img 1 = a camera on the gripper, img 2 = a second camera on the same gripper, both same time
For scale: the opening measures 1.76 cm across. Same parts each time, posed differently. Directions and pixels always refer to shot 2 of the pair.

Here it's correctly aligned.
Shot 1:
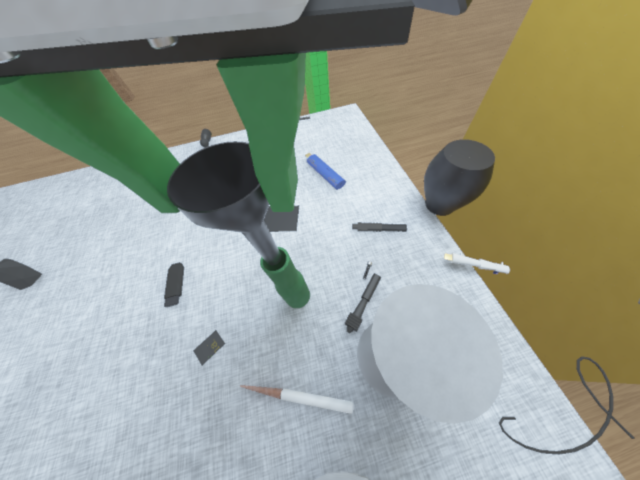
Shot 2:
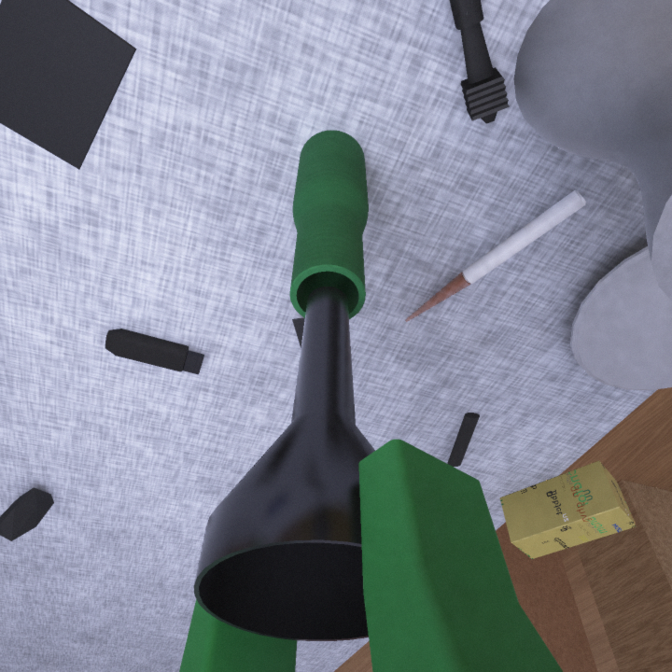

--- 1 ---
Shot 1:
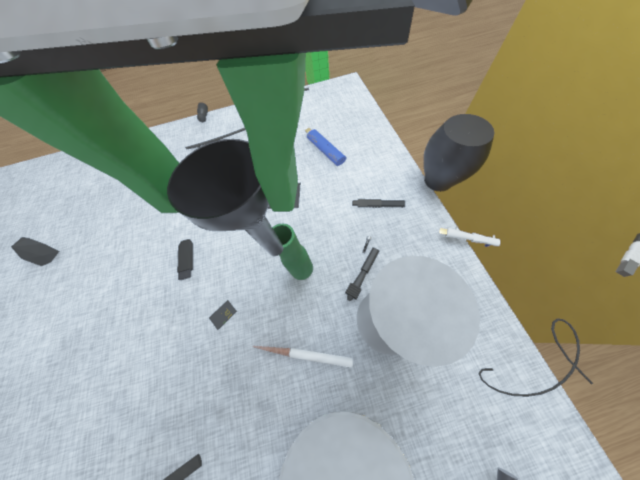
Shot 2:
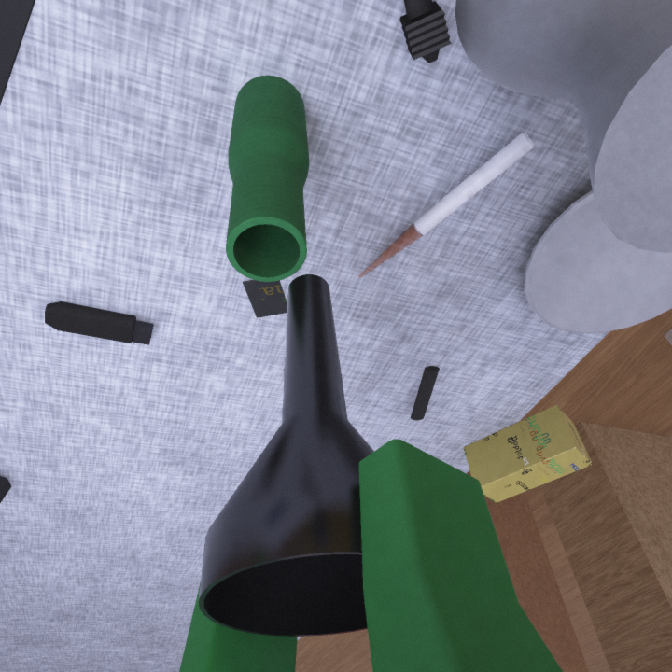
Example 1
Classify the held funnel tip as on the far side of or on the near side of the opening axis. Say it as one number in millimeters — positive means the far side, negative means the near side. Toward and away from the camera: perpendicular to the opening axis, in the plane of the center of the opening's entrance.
+8.4
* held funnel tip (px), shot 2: [308, 290]
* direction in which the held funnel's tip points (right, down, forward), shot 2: [-0.08, -0.71, 0.70]
